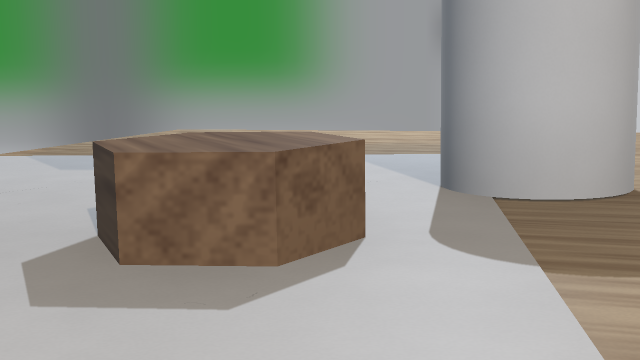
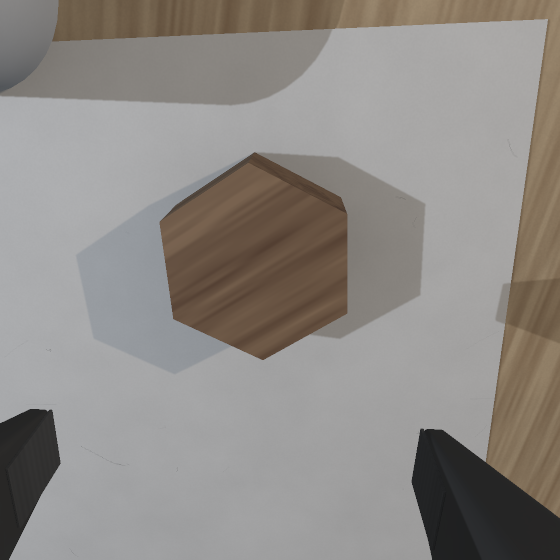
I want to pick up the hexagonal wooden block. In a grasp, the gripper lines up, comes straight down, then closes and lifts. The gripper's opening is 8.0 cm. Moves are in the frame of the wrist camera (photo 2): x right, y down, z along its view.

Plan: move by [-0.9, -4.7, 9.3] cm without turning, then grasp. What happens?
A finger hits the hexagonal wooden block on the way in.

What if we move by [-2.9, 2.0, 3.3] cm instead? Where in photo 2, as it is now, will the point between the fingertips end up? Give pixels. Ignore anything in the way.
[146, 477]

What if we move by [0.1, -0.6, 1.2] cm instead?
[243, 405]

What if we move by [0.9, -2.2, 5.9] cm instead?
[278, 323]

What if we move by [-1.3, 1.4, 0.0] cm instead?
[176, 508]
